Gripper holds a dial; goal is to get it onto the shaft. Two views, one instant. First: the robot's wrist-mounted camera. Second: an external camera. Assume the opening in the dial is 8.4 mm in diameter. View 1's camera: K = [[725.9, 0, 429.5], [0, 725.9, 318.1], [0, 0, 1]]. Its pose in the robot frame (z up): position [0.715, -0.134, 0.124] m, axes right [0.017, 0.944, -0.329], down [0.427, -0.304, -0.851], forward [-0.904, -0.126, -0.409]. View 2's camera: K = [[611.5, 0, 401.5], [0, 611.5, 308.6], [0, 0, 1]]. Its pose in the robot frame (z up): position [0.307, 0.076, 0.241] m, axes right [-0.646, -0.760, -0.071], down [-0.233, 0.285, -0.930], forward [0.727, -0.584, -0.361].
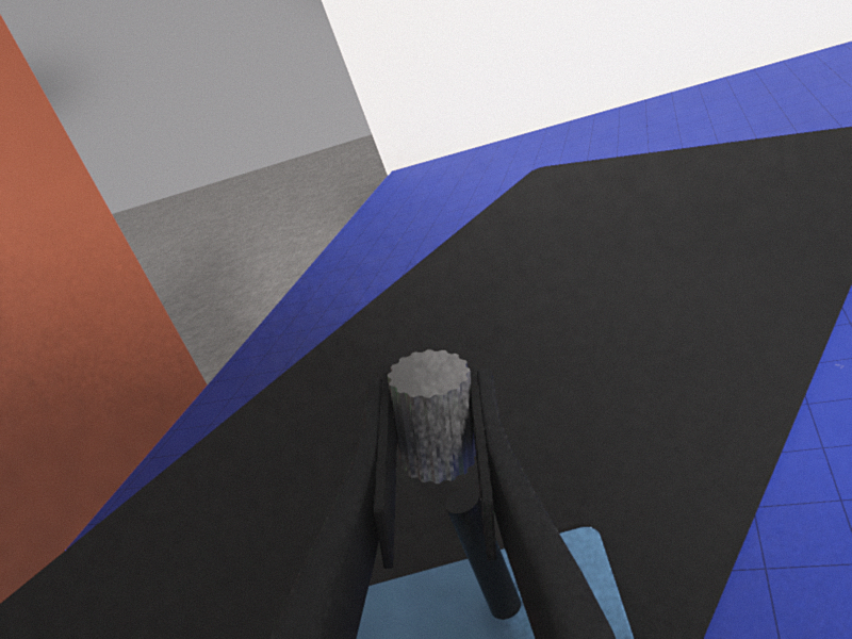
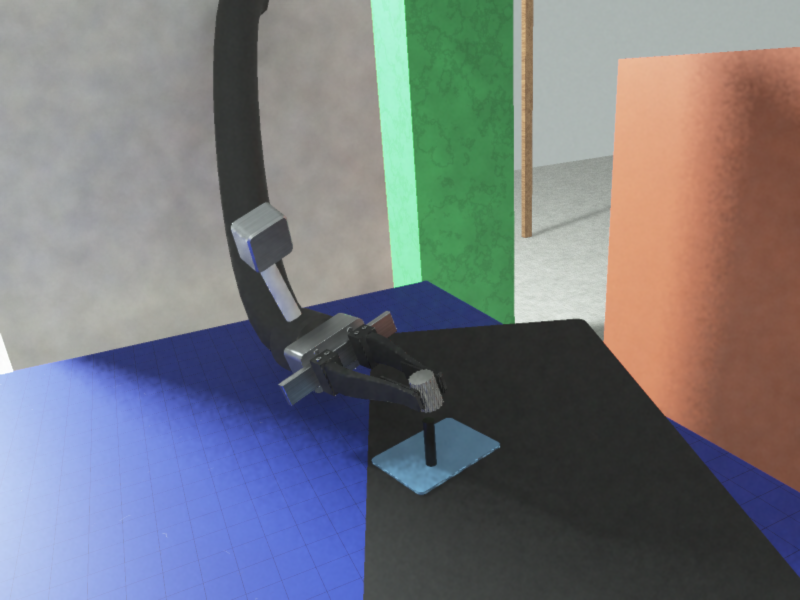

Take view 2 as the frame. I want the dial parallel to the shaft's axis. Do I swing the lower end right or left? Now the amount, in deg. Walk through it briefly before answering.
Lower end at (431, 404)
20 mm back along its center line: (422, 380)
If it were straight, that would be at (429, 378)
The difference has a component of 7.4 px left
At about 1.51 px/mm, that's 7.4 / 1.51 = 4.9 mm
Its top leans asin(4.9 / 20) = 14° that way, so its lower end points right
Answer: 14° left
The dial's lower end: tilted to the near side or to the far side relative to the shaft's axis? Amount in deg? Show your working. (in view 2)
If it were straight, the dial would be seen about 60° from end-on
It's seen about 56° from end-on
Its top leans 60 - 56 = 4° to the near side, so its lower end points to the far side
Answer: 4° to the far side
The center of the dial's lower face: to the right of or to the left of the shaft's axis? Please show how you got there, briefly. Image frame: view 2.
Lower end at (431, 404), shaft at (428, 420)
Gap along the axis ≈ 12.4 mm
Pushed straight on, it lands at (432, 420)
Its miss has a component of 3.6 px right
Scale that way ≈ 1.46 px/mm
Offset = 3.6 / 1.46 = 2.5 mm
Answer: right
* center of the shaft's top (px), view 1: (461, 500)
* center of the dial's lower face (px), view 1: (437, 456)
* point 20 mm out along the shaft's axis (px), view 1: (433, 432)
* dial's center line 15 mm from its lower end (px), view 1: (432, 403)
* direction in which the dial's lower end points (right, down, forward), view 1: [0.09, 0.85, 0.51]
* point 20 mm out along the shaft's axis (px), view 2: (426, 394)
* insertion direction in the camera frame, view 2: [0.07, 0.93, 0.36]
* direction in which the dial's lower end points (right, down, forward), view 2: [0.31, 0.85, 0.42]
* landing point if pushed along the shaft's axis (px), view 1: (455, 497)
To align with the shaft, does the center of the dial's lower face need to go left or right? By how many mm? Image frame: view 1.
1.2 mm right
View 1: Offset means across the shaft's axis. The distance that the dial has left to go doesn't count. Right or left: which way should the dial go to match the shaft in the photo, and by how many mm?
Right, 1.2 mm
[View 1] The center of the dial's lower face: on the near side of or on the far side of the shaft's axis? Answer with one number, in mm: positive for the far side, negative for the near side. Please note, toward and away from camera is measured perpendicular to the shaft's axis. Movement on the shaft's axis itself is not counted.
2.2
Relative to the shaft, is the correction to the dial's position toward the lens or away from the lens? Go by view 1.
Toward the lens
